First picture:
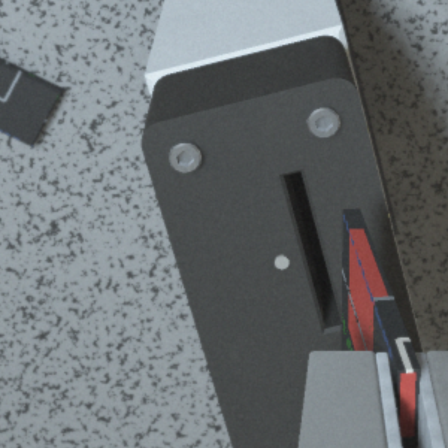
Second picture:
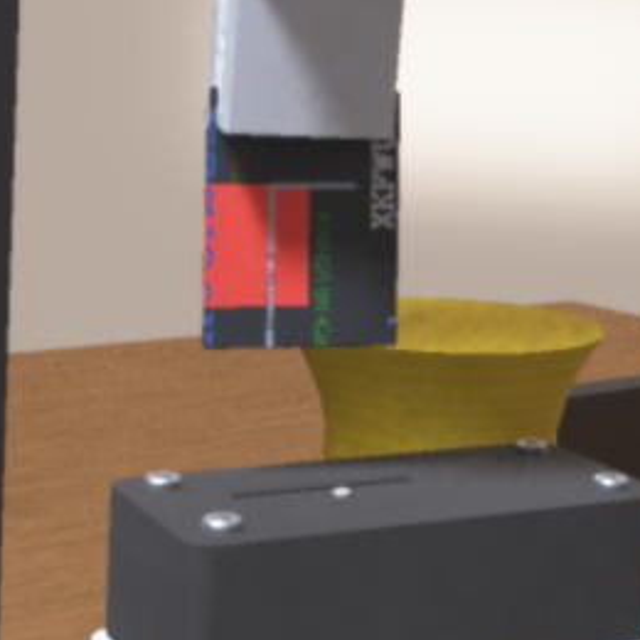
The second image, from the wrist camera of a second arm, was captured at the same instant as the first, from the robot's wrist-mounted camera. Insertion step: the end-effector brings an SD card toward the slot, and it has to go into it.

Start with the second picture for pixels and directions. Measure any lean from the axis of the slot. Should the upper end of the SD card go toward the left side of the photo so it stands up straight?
No
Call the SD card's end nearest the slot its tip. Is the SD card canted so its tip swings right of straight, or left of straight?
Right
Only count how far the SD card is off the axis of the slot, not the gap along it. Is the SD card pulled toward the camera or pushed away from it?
pushed
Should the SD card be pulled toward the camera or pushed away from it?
pulled
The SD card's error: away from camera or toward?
Away from the camera.
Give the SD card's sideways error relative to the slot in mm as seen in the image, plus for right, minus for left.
-3.9 mm
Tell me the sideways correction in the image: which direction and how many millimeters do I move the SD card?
Right, 3.9 mm
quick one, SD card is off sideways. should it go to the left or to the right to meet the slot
to the right
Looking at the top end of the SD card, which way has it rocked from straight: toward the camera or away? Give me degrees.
Away from the camera, 3°
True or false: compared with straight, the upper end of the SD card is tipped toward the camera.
False
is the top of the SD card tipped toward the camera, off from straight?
no
